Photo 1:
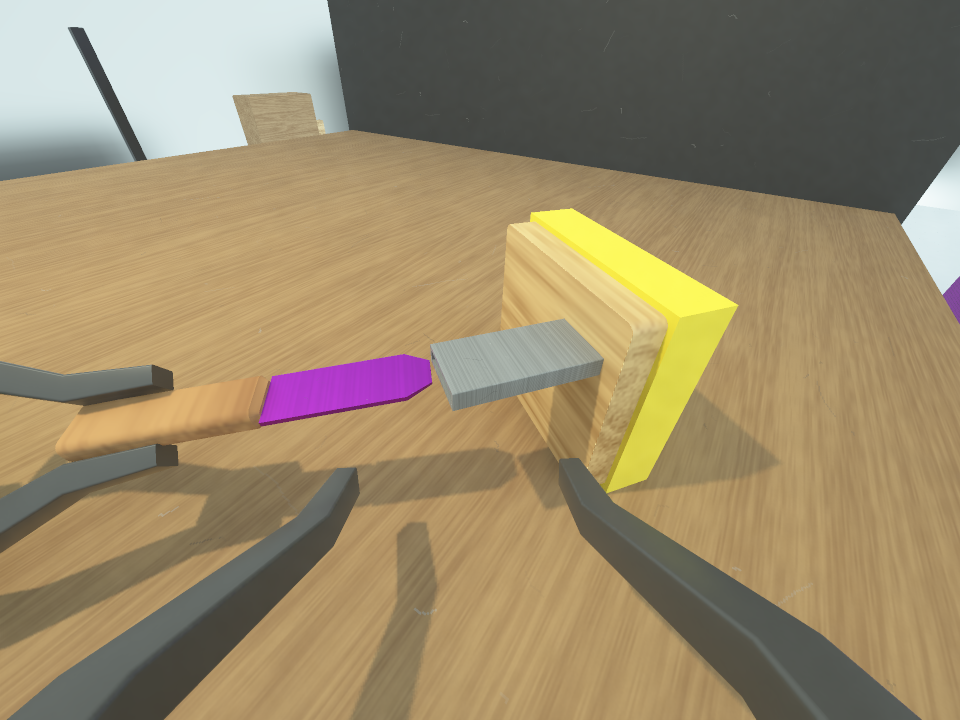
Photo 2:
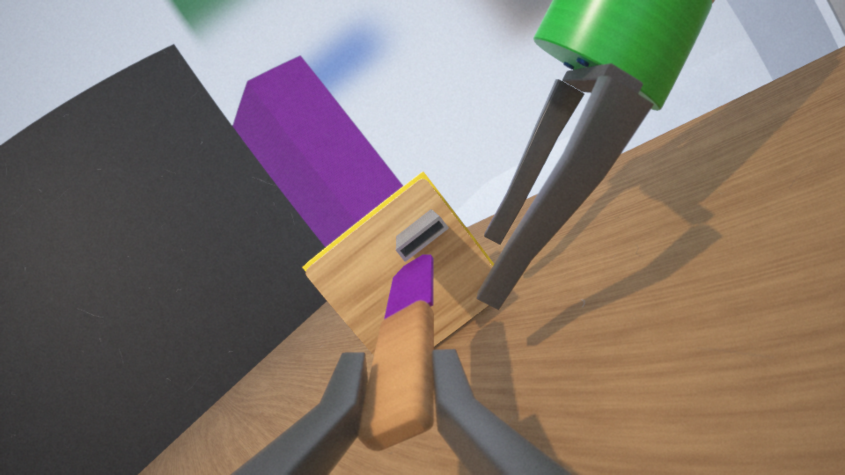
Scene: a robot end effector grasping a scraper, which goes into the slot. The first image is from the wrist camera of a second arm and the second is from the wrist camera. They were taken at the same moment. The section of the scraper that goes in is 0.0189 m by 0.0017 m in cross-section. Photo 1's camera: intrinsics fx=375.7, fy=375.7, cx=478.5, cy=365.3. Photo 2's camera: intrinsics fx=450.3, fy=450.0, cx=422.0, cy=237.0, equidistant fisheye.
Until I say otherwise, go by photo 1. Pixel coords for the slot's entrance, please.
[440, 375]

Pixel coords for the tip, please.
[430, 371]

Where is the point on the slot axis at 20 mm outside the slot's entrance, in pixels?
[371, 390]

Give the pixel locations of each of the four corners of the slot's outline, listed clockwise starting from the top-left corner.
[431, 349], [450, 394], [451, 404], [432, 359]

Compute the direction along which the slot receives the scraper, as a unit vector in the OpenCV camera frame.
[0.94, -0.20, 0.28]

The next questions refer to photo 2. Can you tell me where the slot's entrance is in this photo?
[422, 239]

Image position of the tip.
[413, 260]

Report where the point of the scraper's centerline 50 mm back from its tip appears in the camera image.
[407, 315]

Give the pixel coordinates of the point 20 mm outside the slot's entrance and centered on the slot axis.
[425, 245]

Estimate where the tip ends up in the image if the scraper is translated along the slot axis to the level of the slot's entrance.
[413, 260]

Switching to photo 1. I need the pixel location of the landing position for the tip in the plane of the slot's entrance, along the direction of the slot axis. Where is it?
[434, 371]

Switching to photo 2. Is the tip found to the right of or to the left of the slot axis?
Left

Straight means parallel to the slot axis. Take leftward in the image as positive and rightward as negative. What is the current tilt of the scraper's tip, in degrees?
-4°

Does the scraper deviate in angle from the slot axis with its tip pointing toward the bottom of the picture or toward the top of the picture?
Up

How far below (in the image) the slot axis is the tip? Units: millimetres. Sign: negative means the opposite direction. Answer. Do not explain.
9.3

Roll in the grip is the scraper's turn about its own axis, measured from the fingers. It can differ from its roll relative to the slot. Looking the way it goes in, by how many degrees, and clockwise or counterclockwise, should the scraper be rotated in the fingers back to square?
It should be rotated 31° clockwise back to square.

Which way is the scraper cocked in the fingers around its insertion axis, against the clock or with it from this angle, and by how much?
Against the clock, 31°

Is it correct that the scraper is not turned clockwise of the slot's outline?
No

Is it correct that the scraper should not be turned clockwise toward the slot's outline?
Yes
